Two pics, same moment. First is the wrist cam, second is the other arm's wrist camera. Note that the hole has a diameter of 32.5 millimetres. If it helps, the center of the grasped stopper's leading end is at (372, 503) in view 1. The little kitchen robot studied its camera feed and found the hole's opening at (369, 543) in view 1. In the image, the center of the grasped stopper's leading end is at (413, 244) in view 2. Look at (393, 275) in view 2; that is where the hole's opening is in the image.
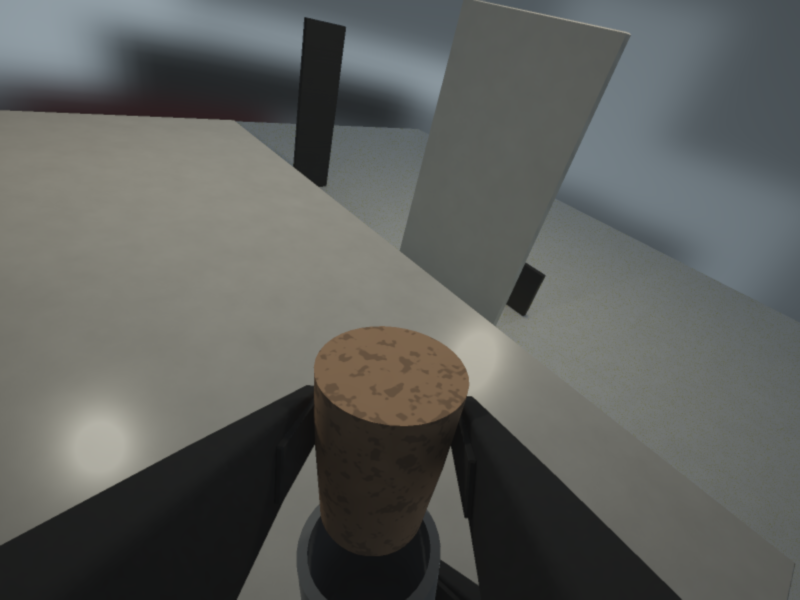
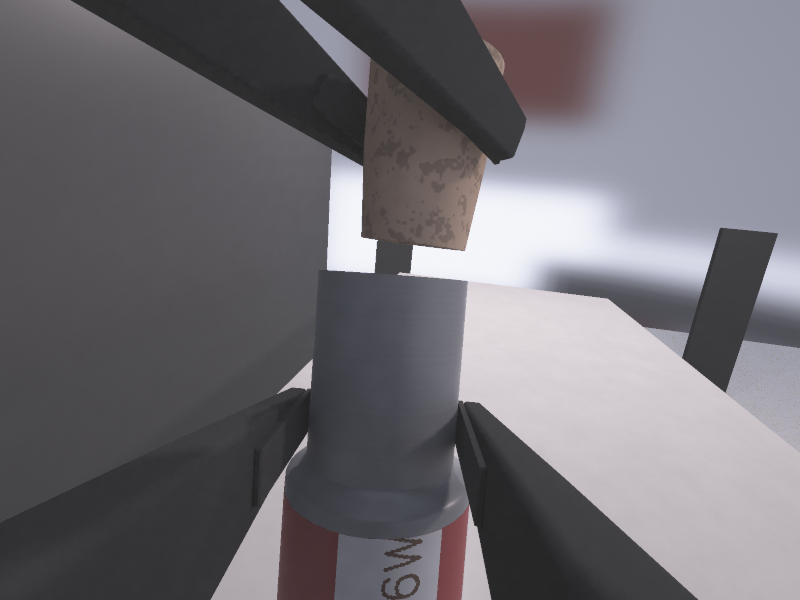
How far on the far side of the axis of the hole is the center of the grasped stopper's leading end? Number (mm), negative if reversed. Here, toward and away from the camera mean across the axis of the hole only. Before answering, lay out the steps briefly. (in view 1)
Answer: View 1: leading end at (372, 503), hole at (369, 543)
View 2: leading end at (413, 244), hole at (393, 275)
Let g be the gap along the axis, d the offset away from view 1's camera, and s the offset to the right in view 1
s ≈ 0.6 mm
In view 1 it looks 9.2 mm out along the axis: 0.52 g + 0.86 d = 9.2
In view 2 it looks 8.7 mm out along the axis: 1.0 g - 0.01 d + 0.01 s = 8.7
Solving: g = 8.7 mm, d = 5.4 mm
Answer: 5.4
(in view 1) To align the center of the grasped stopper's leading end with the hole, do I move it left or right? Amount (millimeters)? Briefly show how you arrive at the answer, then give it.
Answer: Leading end at (372, 503), hole at (369, 543)
Gap along the axis ≈ 8.8 mm
Pushed straight in, it lands at (372, 523)
Its miss has a component of 2.4 px right
Scale that way ≈ 3.69 px/mm
Offset = 2.4 / 3.69 = 0.7 mm
Answer: 0.7 mm left
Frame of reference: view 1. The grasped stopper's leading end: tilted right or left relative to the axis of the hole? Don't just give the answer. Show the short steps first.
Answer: Leading end at (372, 503)
30 mm back along its center line: (384, 420)
If it were straight, that would be at (373, 419)
The difference has a component of 11.7 px right
At about 4.27 px/mm, that's 11.7 / 4.27 = 2.7 mm
Its back end leans asin(2.7 / 30) = 5° that way, so its leading end points left
Answer: left
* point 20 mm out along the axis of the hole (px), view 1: (369, 493)
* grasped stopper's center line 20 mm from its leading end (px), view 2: (423, 167)
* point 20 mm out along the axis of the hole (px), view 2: (399, 197)
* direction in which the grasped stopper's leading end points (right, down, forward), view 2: [-0.13, 0.99, 0.11]
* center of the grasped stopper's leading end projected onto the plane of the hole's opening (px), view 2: (410, 277)
